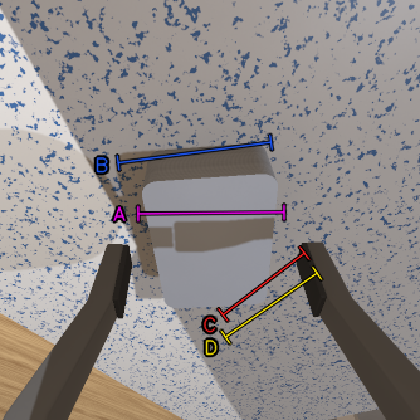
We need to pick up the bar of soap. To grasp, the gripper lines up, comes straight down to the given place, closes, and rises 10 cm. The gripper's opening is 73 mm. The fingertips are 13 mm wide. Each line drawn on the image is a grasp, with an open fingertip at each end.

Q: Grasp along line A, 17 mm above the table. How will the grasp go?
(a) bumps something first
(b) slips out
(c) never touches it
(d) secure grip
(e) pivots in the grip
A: d
